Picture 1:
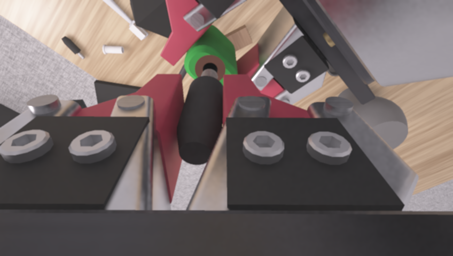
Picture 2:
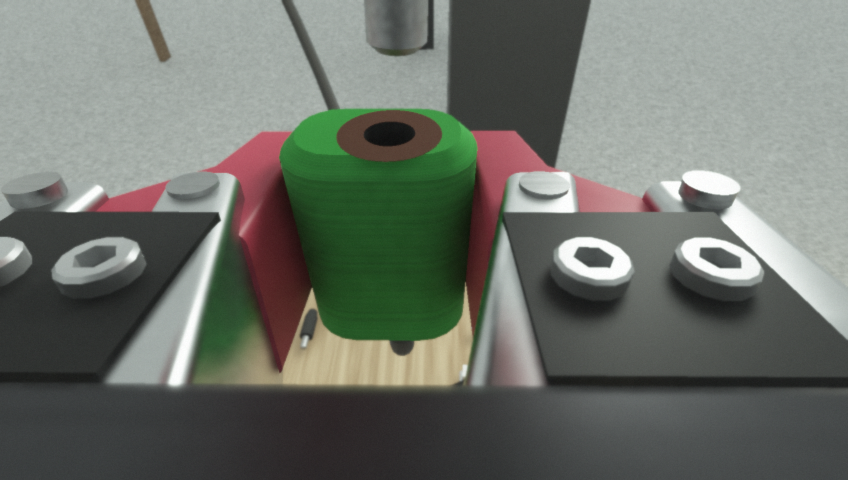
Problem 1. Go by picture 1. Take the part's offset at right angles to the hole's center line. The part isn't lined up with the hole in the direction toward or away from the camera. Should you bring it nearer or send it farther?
Farther
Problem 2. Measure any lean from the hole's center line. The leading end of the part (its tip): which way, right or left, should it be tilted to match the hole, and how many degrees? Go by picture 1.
Left, 2.0°
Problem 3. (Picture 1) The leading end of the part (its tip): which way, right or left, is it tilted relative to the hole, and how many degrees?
Right, 2.0°
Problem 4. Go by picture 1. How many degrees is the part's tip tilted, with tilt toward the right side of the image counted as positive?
2.0°
